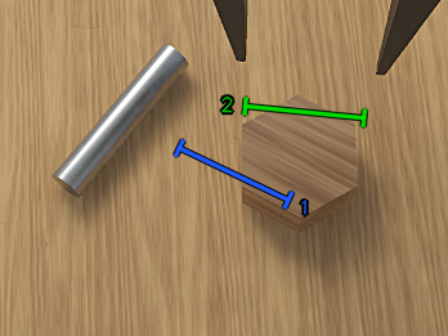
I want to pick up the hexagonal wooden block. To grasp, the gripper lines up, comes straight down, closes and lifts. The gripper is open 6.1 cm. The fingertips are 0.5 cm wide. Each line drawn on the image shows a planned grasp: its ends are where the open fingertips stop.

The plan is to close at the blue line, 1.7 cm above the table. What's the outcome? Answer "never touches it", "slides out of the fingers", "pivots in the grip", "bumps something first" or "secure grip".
bumps something first
